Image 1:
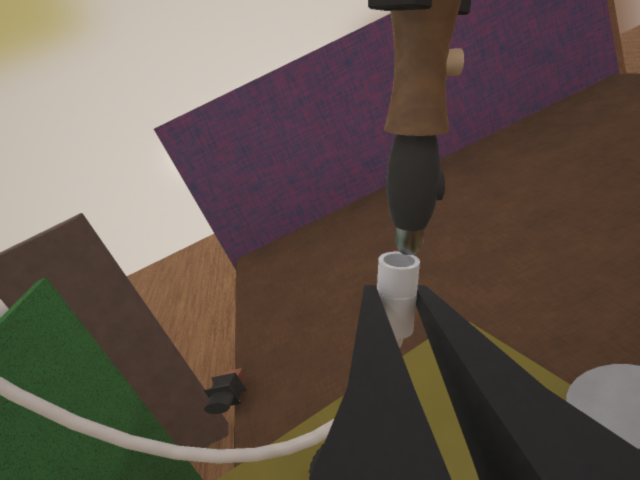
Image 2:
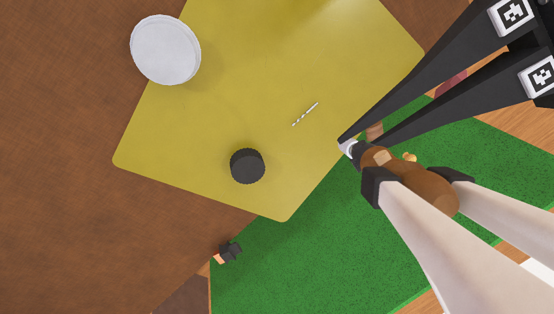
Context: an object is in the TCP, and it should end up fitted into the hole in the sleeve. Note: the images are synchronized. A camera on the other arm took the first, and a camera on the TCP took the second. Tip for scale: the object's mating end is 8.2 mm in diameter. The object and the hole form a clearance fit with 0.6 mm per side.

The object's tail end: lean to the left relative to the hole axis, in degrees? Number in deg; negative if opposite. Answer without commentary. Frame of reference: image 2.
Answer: -1.0
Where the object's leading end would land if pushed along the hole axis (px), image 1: (407, 260)
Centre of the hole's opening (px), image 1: (399, 260)
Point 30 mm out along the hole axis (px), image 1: (406, 160)
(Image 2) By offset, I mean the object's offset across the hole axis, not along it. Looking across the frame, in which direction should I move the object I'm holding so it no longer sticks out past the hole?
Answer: To the right.
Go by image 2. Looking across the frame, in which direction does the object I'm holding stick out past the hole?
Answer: To the left.
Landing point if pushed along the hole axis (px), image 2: (353, 147)
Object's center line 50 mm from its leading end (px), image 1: (420, 71)
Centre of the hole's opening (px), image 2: (355, 150)
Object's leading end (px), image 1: (408, 251)
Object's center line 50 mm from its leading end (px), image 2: (389, 170)
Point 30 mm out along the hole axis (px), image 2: (372, 161)
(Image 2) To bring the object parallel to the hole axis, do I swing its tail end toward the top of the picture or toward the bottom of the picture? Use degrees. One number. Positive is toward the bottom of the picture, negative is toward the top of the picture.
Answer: -0.6
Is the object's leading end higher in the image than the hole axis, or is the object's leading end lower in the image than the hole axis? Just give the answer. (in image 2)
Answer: Higher
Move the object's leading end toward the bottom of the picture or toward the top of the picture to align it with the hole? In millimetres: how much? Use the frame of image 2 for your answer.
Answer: Down, 2 mm
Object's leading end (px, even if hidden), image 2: (354, 148)
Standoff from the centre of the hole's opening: 3 mm
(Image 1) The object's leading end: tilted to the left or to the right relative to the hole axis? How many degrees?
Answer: Right, 0.9 degrees
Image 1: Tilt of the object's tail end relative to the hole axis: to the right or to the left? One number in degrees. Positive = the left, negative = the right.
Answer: 0.9
